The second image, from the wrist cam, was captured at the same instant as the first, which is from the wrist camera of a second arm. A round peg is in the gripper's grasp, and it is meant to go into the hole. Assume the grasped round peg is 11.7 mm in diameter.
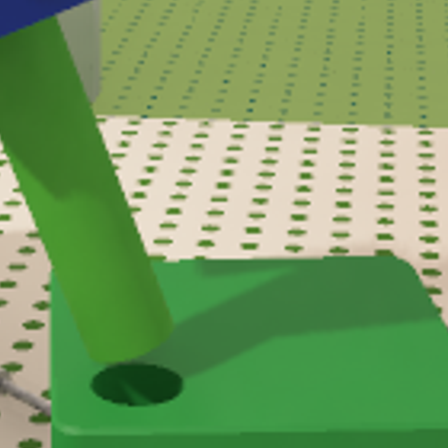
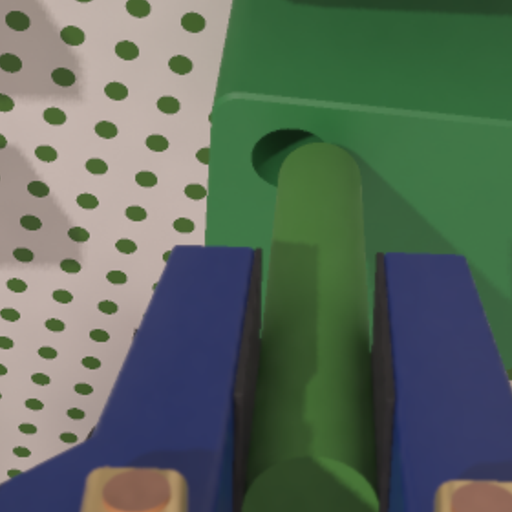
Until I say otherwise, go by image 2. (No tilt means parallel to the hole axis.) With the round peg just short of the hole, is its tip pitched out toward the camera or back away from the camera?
Back away from the camera

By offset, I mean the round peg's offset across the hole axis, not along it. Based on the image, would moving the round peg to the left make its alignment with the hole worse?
No
